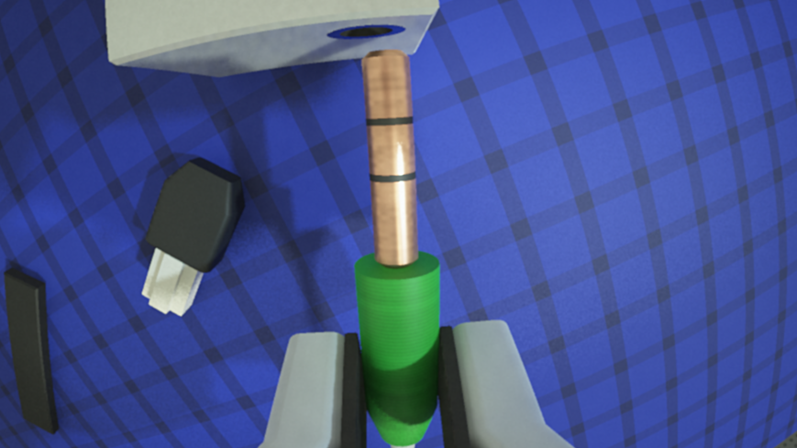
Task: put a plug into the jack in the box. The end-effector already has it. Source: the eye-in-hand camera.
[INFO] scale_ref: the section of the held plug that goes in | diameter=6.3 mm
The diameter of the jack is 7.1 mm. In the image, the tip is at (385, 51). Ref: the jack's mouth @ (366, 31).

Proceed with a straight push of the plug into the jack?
No. Shift the plug 2.3 mm left and 0.7 mm away from the camera. Then push it straight in.
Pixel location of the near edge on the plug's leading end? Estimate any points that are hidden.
(385, 49)
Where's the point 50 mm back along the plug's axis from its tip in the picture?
(400, 375)
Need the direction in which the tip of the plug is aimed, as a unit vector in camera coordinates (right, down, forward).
[-0.07, -0.93, -0.36]
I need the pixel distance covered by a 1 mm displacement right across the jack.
7.5
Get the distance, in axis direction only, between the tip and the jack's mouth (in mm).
3.1 mm
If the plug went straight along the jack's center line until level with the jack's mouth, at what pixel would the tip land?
(383, 29)
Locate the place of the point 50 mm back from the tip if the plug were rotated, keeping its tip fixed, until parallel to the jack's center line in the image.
(405, 377)
